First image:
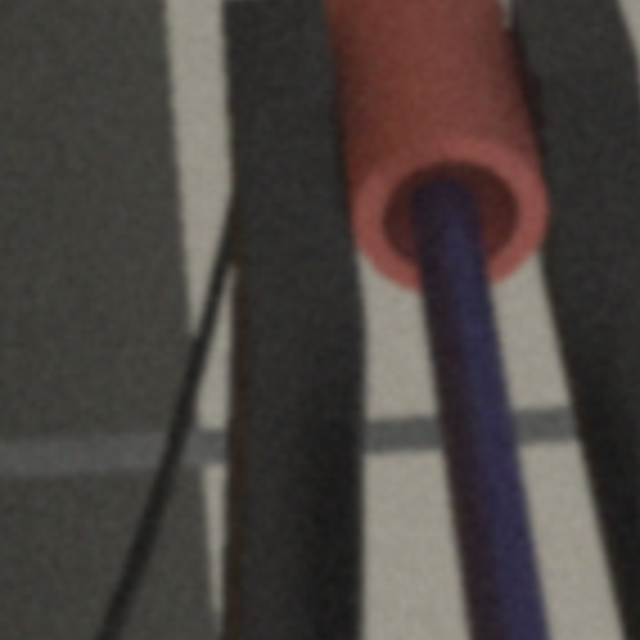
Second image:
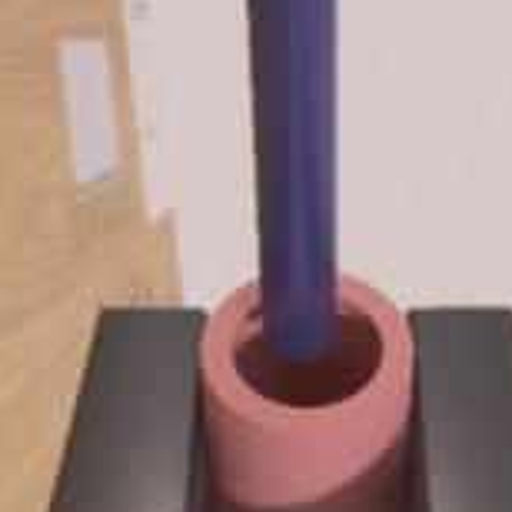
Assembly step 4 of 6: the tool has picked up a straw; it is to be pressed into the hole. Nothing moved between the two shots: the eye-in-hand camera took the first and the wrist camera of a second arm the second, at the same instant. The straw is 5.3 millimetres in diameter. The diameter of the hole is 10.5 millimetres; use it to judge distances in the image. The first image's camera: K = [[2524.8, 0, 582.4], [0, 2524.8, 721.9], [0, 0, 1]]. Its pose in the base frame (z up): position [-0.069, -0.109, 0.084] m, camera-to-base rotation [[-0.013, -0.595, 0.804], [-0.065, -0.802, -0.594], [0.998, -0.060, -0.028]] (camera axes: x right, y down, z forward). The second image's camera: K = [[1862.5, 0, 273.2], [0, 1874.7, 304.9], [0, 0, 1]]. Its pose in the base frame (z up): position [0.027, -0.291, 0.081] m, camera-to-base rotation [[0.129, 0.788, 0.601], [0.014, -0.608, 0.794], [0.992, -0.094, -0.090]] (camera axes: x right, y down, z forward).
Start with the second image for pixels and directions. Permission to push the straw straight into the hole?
Yes. It's lined up and straight, so push it straight in.
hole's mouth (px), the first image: (450, 218)
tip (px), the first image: (442, 206)
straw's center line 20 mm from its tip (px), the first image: (469, 380)
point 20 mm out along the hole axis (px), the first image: (480, 389)
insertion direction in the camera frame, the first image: [-0.14, -0.73, 0.67]
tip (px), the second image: (299, 331)
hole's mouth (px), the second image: (307, 347)
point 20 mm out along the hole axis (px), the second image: (306, 135)
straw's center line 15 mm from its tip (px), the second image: (296, 178)
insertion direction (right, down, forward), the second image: [0.02, 0.66, 0.76]
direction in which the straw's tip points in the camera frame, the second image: [0.02, 0.65, 0.76]
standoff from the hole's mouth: 0 mm
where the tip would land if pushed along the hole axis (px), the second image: (299, 333)
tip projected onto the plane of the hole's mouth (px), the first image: (442, 205)
